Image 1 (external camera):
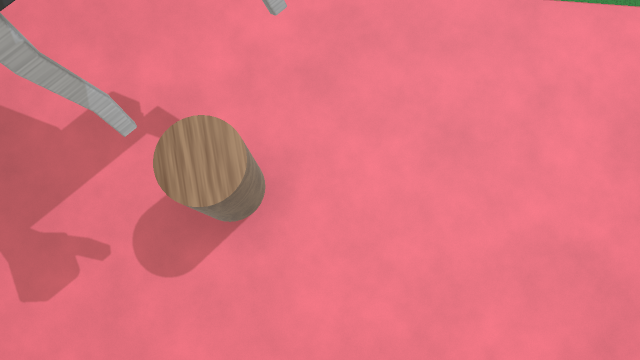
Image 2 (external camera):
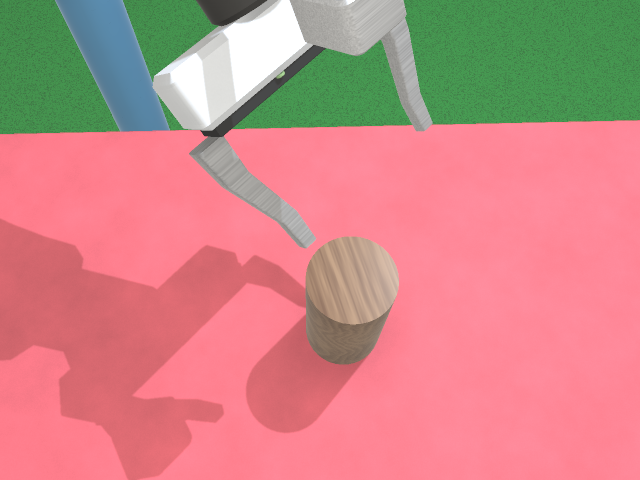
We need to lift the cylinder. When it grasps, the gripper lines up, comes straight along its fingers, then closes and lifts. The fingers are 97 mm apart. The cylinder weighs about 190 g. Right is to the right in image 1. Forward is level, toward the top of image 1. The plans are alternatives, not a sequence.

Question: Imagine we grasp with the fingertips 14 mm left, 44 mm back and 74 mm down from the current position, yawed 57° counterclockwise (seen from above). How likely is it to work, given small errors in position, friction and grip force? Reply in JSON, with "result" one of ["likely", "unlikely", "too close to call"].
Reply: {"result": "likely"}

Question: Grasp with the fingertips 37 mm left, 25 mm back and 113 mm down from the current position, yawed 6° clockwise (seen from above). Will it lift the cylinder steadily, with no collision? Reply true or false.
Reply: false

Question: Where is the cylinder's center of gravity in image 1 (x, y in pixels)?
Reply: [217, 175]

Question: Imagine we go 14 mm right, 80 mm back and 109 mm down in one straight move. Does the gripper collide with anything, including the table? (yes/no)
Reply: yes

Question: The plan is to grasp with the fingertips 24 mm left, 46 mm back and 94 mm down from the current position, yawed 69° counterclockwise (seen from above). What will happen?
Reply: It's held firmly, and lifts cleanly.

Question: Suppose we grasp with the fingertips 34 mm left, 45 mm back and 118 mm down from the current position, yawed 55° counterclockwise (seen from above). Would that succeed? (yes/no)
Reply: no

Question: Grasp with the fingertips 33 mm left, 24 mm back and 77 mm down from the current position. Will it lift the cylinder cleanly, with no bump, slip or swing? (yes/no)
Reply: no

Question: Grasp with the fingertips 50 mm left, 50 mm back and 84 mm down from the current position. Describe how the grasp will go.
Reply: A finger hits the cylinder on the way in.

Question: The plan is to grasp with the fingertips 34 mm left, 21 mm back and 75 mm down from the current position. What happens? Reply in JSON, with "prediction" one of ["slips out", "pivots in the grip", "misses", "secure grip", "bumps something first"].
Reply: {"prediction": "slips out"}

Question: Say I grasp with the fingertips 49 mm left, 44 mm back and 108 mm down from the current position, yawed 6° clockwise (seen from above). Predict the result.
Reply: A finger hits the cylinder on the way in.

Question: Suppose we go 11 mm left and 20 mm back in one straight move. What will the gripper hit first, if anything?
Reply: Nothing

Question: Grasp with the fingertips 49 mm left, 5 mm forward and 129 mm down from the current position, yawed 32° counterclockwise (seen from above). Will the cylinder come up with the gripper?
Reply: No

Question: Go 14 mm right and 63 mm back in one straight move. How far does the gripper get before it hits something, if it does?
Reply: All the way

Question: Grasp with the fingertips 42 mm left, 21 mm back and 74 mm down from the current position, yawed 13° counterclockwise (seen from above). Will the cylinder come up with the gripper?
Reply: No.
